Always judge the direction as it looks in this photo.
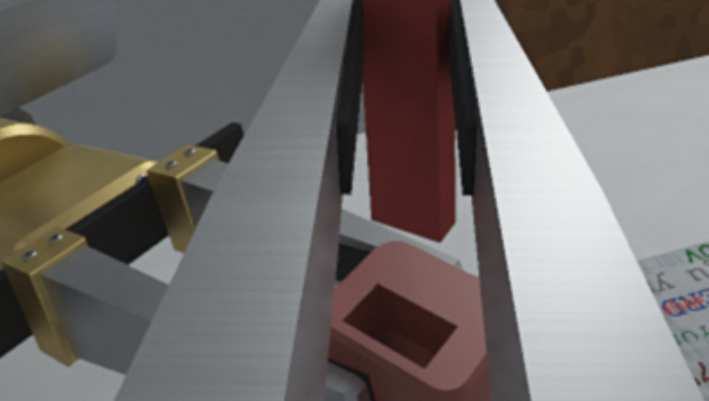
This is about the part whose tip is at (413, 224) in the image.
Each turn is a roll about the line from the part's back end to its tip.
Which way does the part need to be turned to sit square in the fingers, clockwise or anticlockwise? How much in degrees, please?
anticlockwise, 28°
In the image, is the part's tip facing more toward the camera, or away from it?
away
